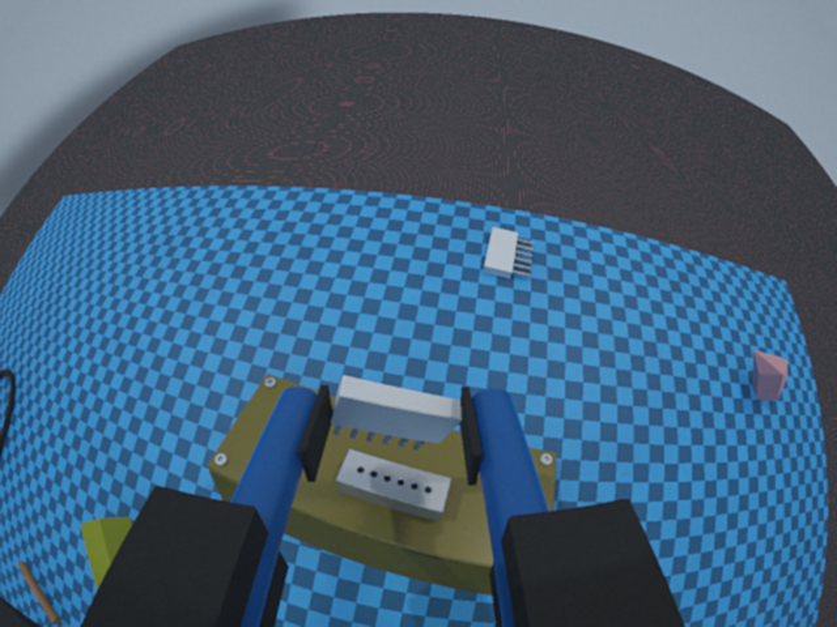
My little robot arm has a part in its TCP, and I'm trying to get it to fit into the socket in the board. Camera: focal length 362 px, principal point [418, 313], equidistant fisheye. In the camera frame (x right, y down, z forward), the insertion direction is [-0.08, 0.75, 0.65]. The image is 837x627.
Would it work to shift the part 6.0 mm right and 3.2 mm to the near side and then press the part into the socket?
Not yet. Tilt the part's back end 15° left and 4° to the far side, pivoting on its leading end. Turn it 15° clockwise, as seen from its back end. Then make that move, and guide it straight in.
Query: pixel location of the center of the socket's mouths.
[394, 480]
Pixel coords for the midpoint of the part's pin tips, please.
[376, 440]
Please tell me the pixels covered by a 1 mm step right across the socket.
2.8
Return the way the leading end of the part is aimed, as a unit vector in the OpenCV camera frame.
[-0.34, 0.66, 0.67]
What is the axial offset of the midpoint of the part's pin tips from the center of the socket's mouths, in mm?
24.1 mm
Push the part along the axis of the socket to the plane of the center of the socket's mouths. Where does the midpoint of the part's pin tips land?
[377, 471]
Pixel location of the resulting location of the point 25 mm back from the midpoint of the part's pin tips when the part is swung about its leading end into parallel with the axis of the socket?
[376, 393]
